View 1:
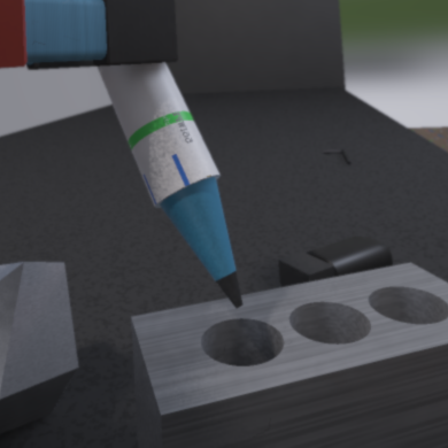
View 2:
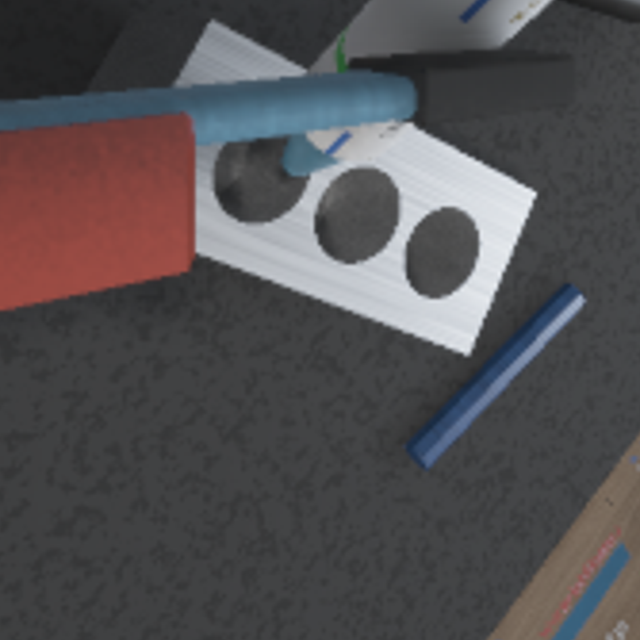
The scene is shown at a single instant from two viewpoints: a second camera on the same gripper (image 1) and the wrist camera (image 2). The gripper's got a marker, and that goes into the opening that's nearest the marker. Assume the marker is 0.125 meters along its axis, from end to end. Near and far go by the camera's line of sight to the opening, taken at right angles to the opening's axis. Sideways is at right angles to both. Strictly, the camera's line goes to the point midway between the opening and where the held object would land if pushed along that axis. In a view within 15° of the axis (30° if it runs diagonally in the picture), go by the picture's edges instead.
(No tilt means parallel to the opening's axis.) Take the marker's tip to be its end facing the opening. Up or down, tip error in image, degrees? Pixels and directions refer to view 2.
Down 28.5°
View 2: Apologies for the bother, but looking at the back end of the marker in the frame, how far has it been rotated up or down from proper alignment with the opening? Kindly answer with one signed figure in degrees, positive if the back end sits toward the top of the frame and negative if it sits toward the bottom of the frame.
+28.5°
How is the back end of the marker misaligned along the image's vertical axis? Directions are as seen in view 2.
Tilted up
